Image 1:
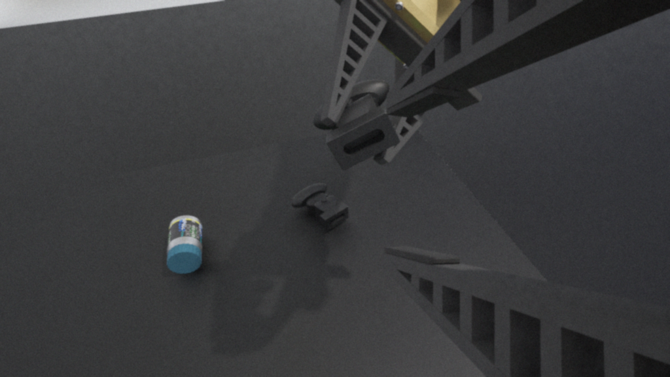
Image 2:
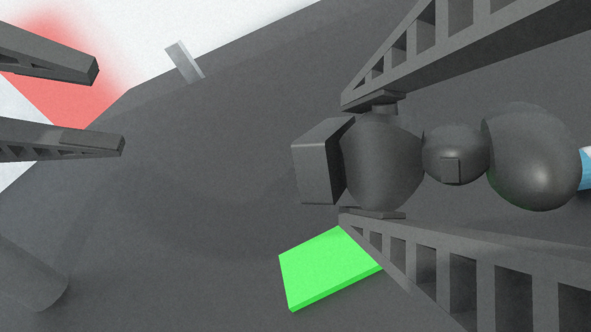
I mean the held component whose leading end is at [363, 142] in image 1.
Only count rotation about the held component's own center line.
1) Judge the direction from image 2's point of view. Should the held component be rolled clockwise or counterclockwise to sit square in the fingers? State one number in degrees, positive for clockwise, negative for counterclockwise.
24
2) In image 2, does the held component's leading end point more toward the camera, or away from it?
Away
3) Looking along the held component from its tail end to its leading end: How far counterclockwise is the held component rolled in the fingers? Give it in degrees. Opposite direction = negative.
24
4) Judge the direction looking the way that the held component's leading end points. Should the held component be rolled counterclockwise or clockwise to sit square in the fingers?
Clockwise
